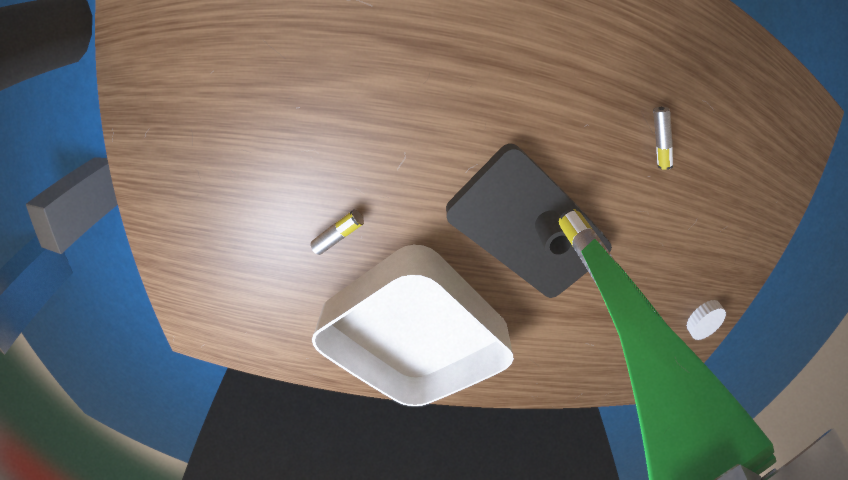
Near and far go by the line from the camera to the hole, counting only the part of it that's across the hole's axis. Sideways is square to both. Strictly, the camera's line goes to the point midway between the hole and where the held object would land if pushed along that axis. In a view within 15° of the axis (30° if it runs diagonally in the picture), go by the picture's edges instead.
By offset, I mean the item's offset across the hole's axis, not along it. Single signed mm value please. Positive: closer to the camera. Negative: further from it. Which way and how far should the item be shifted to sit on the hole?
-42.8

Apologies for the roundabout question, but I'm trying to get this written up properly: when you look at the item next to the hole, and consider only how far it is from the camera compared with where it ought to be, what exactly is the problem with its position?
It's too close to the camera

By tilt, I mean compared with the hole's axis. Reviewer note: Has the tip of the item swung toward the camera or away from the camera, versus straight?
The tip has swung 9° toward the camera.
